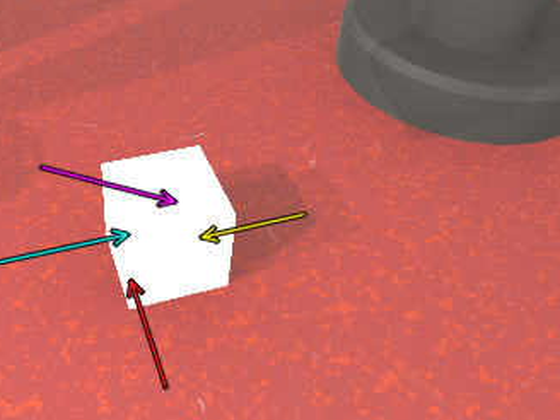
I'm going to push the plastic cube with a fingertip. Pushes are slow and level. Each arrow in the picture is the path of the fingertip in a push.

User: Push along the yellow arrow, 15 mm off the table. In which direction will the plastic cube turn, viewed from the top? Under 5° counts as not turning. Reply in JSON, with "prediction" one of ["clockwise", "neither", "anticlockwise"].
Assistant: {"prediction": "clockwise"}
